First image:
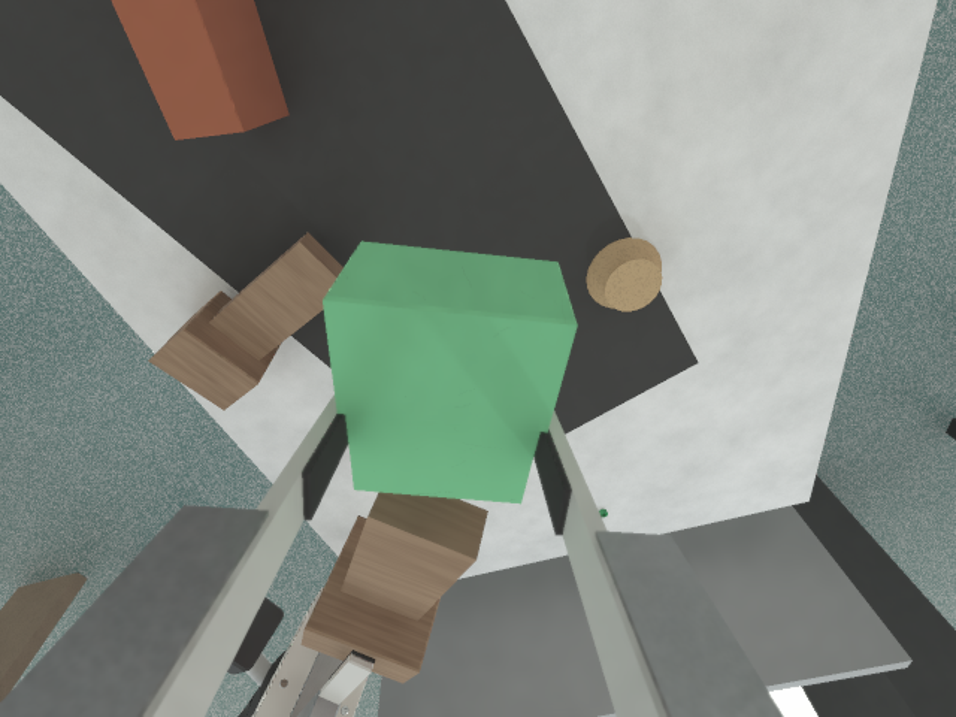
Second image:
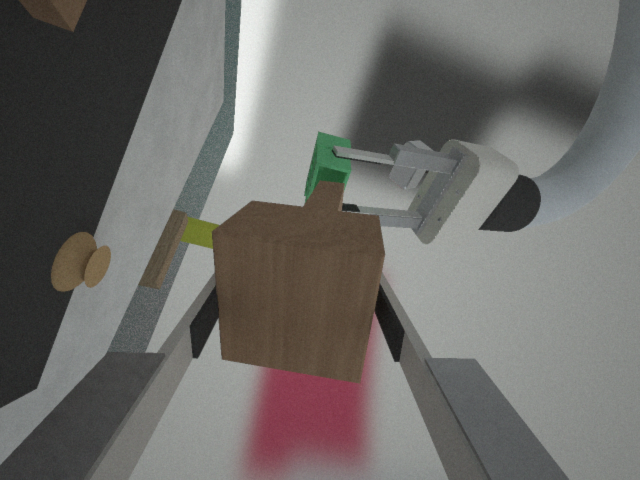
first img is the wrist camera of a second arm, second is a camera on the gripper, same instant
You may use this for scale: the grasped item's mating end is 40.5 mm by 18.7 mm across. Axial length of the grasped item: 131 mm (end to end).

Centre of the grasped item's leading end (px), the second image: (329, 208)
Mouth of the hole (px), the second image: (325, 193)
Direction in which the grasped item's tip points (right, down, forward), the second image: [0.13, -0.39, 0.91]
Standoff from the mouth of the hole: 25.7 mm

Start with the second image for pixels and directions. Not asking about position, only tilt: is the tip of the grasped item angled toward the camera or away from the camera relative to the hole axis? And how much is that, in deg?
Away, 15°

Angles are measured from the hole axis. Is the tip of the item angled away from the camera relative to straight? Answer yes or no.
yes

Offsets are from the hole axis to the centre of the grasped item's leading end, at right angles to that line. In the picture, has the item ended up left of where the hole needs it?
No

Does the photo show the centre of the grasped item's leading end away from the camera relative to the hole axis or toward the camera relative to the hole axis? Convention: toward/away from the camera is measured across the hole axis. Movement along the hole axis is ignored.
Toward

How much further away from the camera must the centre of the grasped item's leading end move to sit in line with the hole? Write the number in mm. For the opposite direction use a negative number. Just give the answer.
1.8
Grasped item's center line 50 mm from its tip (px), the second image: (321, 231)

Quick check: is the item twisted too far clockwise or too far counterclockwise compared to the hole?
counterclockwise

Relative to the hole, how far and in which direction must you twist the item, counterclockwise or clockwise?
Twist it 11° clockwise.

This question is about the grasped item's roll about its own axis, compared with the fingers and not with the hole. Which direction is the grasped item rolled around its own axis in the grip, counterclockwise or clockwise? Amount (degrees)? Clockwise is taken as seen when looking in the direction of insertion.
Clockwise, 1°
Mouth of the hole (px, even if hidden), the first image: (442, 460)
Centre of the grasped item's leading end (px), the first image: (431, 513)
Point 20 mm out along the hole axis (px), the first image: (439, 497)
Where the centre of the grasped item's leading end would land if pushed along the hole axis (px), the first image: (433, 466)
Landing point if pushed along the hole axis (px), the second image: (329, 191)
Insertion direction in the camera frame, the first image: [0.10, -0.80, -0.59]
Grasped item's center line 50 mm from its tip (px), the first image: (403, 559)
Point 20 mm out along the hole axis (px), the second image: (325, 205)

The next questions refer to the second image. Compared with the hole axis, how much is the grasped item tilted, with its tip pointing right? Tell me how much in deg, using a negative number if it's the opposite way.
6

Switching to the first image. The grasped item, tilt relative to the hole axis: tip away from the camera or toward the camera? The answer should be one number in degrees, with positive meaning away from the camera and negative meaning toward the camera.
-10

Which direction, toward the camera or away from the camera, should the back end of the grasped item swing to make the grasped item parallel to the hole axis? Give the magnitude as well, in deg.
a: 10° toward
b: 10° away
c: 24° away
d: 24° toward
a
